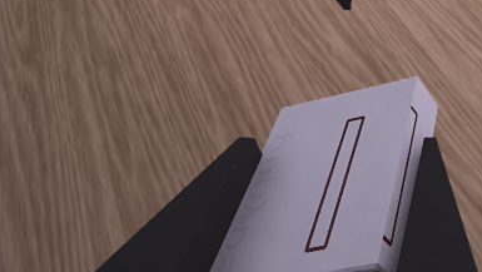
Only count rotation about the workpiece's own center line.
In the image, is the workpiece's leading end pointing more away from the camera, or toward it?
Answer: away
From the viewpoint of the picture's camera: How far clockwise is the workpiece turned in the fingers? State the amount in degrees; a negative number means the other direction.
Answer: -19
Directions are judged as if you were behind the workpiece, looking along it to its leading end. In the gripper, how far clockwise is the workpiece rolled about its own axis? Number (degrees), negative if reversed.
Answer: -19
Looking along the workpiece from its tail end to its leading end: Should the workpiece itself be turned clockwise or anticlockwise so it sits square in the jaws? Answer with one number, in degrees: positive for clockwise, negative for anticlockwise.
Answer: 19
